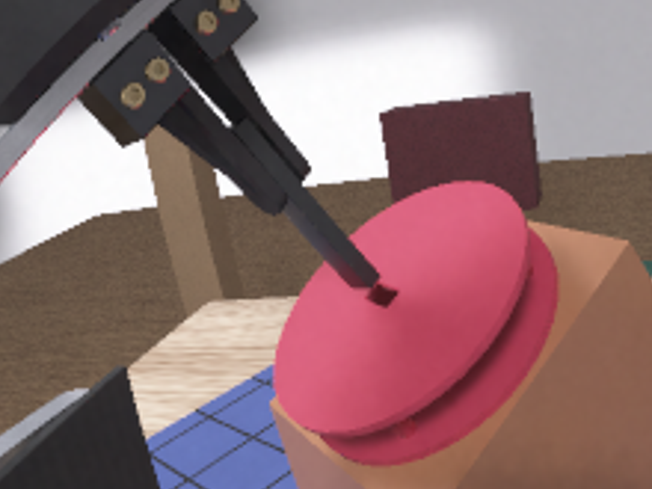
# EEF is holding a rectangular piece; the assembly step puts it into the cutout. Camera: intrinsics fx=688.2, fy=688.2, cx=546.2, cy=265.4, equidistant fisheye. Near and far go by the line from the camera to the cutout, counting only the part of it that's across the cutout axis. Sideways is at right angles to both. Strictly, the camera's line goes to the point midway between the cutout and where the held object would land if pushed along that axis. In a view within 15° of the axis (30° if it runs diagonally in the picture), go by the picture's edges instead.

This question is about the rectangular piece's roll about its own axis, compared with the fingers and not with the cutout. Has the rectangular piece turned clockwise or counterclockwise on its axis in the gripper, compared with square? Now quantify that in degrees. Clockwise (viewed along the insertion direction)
Unclear from this view: somewhere between 14° clockwise and 19° counterclockwise. I'd look again from closer, or from another side.
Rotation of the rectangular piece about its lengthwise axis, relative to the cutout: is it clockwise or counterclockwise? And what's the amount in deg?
Unclear from this view: somewhere between 20° clockwise and 13° counterclockwise. I'd look again from closer, or from another side.
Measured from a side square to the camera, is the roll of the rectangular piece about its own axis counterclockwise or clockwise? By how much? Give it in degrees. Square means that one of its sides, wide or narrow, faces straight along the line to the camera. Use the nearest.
Hard to tell from this view: probably between 2° clockwise and 32° counterclockwise. A closer look or another angle would help.
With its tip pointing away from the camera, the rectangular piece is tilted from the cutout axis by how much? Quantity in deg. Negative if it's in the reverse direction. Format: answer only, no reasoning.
-7
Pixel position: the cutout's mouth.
(381, 294)
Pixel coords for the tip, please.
(366, 282)
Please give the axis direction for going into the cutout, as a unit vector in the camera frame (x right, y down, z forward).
[0.46, 0.64, 0.62]
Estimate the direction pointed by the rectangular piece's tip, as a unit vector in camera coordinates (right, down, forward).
[0.51, 0.70, 0.51]
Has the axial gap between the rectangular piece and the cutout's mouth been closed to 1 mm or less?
no
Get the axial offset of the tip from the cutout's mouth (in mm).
5
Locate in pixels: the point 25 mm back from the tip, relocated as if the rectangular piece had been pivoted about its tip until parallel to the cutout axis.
(306, 219)
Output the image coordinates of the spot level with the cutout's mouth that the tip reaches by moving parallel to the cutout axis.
(376, 293)
